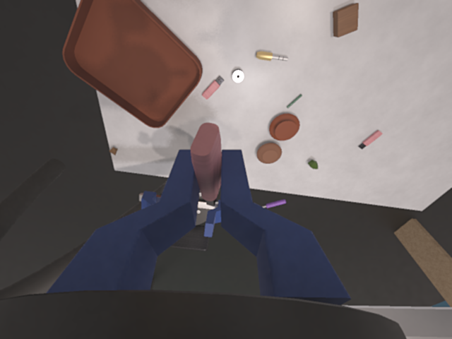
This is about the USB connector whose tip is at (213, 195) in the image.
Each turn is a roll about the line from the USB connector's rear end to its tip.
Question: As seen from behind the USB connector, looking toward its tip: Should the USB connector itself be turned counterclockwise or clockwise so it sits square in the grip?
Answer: counterclockwise
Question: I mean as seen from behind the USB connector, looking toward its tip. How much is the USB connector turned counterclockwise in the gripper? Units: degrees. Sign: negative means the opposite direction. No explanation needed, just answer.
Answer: -16
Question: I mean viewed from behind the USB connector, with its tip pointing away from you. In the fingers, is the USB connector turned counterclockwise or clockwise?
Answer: clockwise
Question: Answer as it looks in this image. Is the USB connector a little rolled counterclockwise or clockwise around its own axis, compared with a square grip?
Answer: clockwise
